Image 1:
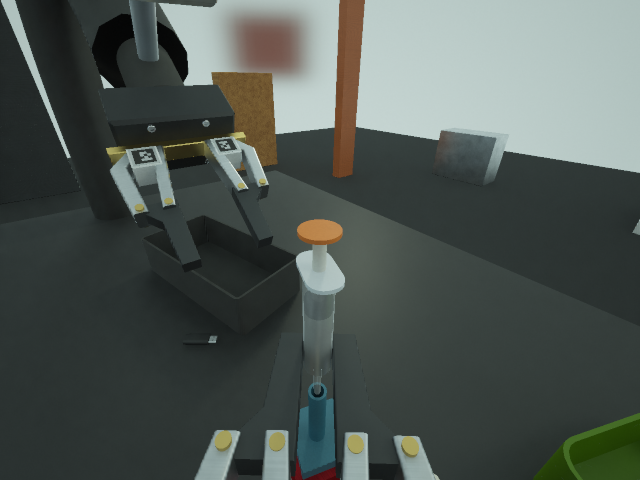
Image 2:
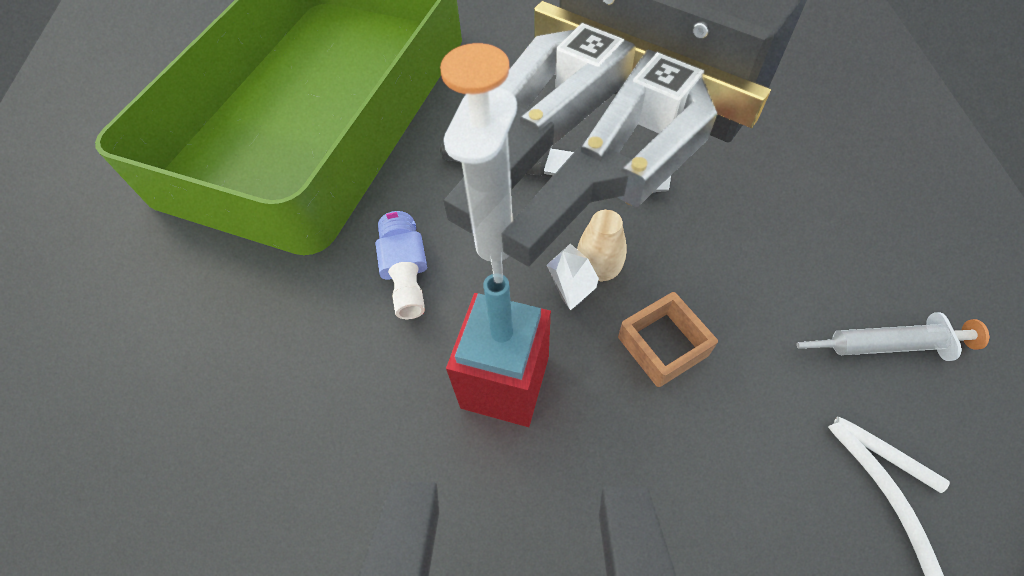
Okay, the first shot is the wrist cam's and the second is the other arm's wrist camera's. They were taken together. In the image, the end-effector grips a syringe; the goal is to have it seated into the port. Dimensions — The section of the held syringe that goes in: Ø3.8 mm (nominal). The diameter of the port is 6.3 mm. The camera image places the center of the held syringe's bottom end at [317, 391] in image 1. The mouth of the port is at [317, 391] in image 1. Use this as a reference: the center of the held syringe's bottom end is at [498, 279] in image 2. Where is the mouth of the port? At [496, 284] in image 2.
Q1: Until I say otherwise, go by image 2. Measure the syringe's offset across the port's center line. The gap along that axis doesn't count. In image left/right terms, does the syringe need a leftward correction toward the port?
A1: Yes
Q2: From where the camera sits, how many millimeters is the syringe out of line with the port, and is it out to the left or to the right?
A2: 1.0 mm, to the right
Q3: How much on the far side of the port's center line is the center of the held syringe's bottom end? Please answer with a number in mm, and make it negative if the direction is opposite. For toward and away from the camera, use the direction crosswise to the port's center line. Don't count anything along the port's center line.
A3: 0.8
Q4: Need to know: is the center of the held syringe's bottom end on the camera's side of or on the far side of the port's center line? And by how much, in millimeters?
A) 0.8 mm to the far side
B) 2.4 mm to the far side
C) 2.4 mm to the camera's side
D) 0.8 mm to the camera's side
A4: A
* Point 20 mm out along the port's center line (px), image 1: [318, 363]
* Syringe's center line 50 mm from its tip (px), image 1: [318, 310]
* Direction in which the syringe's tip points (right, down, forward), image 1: [-0.01, 0.87, 0.49]
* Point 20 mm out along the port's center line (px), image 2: [492, 250]
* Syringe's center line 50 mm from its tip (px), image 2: [487, 178]
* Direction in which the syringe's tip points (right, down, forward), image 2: [0.04, 0.51, 0.86]
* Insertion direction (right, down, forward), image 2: [0.04, 0.51, 0.86]
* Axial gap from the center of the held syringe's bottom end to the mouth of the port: 1.8 mm
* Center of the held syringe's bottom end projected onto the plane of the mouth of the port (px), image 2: [498, 282]
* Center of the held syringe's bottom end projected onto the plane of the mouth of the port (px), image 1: [317, 393]
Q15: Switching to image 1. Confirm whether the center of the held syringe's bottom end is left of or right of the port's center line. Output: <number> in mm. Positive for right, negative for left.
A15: -0.2
